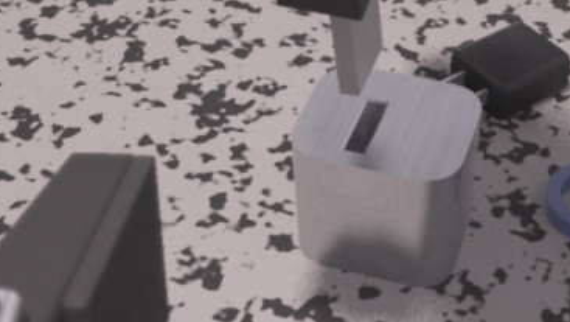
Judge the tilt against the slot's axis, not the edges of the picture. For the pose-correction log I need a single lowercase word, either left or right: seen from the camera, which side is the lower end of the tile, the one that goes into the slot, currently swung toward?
right

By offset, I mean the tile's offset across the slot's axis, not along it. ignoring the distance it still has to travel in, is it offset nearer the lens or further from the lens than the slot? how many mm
further from the lens, 1.7 mm

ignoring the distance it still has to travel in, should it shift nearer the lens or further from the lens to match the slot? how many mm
nearer the lens, 1.7 mm

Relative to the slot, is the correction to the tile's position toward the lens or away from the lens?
Toward the lens

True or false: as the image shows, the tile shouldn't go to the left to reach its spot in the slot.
True

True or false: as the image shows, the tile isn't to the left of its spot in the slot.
False

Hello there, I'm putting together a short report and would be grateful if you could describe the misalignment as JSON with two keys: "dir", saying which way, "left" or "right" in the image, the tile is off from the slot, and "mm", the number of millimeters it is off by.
{"dir": "left", "mm": 1.0}
